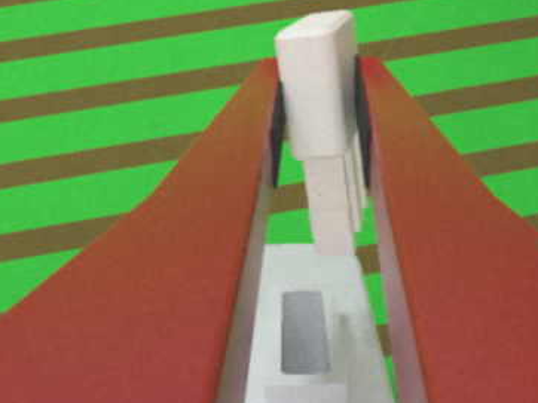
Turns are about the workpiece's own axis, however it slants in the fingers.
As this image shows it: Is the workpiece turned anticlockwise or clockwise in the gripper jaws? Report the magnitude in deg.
Clockwise, 9°

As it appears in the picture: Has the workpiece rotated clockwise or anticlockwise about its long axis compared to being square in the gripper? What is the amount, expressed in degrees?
Clockwise, 9°
